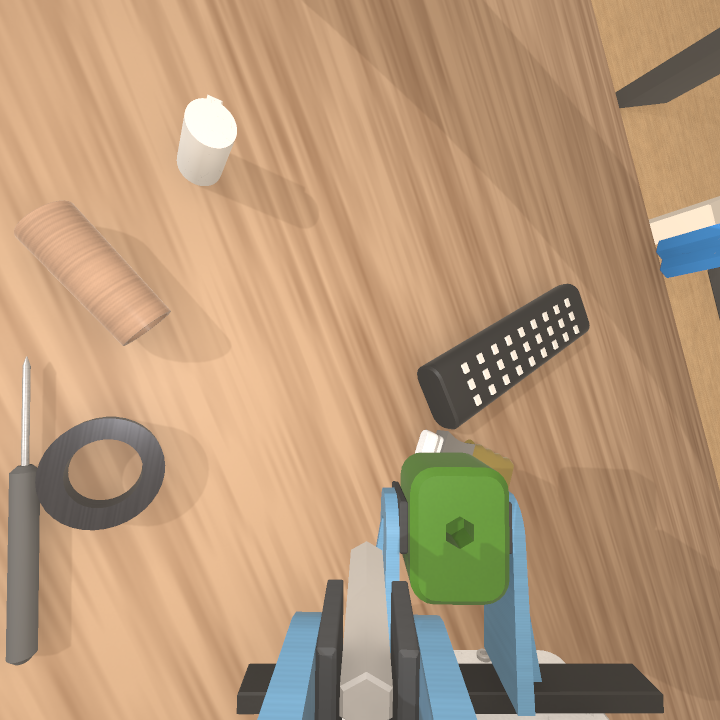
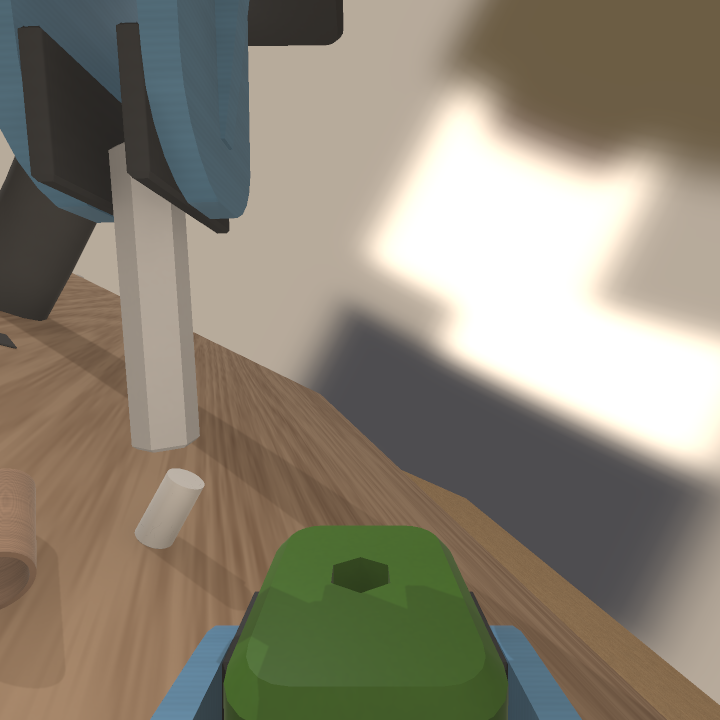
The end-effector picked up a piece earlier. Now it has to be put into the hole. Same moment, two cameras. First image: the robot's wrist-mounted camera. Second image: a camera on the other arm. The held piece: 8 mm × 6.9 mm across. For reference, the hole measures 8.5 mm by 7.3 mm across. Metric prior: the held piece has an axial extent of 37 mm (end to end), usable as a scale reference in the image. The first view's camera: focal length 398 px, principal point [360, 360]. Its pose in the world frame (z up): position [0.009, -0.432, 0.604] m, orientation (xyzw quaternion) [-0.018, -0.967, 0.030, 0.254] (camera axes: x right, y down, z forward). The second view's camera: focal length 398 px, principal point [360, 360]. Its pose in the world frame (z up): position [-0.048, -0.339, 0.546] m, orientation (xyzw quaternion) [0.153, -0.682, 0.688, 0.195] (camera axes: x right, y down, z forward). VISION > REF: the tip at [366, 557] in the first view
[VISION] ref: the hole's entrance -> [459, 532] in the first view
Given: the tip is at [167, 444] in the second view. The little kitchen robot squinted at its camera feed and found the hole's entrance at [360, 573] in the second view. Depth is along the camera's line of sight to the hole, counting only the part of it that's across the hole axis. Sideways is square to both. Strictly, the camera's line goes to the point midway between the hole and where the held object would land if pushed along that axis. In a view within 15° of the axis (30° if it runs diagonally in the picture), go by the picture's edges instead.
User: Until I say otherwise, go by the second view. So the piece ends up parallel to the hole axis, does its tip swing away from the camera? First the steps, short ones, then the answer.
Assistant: Tip at [167, 444]
30 mm back along its center line: [150, 207]
If it were straight, that would be at [166, 213]
The difference has a component of 6.5 px towards the camera
At about 3.47 px/mm, that's 6.5 / 3.47 = 1.9 mm
Its rear end leans asin(1.9 / 30) = 4° that way, so its tip points away from the camera
Final answer: no

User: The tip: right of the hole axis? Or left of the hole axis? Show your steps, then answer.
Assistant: Tip at [167, 444], hole at [360, 573]
Gap along the axis ≈ 16.5 mm
Pushed straight in, it lands at [167, 571]
Its miss has a component of 194.2 px left
Scale that way ≈ 8.0 px/mm
Offset = 194.2 / 8.0 = 24.3 mm
Final answer: left

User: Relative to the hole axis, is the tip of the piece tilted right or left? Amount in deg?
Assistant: right, 3°

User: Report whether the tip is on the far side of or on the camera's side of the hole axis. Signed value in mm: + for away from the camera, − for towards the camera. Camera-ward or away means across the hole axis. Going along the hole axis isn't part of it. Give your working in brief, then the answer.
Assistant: The second view: tip at [167, 444], hole at [360, 573]
The first view: tip at [366, 557], hole at [459, 532]
Let g be the gap along the axis, d the offset away from the second view's camera, and s the offset to the right in the second view
s ≈ -24.3 mm
In the second view it looks 14.8 mm out along the axis: 0.88 g + 0.47 d + 0.11 s = 14.8
In the first view it looks -6.8 mm out along the axis: 0.42 g - 0.84 d + 0.34 s = -6.8
Solving: g = 16.4 mm, d = 6.5 mm
Final answer: 6.5

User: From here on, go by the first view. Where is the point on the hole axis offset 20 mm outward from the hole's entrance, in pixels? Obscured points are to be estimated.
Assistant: [484, 568]

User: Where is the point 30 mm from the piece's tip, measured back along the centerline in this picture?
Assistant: [366, 664]

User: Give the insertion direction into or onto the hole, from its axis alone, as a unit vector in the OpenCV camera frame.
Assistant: [-0.01, 0.05, 1.00]

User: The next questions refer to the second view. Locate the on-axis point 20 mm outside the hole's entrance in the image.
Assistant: [360, 418]

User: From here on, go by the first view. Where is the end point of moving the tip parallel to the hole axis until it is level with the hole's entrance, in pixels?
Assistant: [364, 529]

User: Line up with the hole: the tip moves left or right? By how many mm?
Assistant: right, 23.1 mm

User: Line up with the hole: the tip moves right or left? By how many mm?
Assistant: right, 23.1 mm
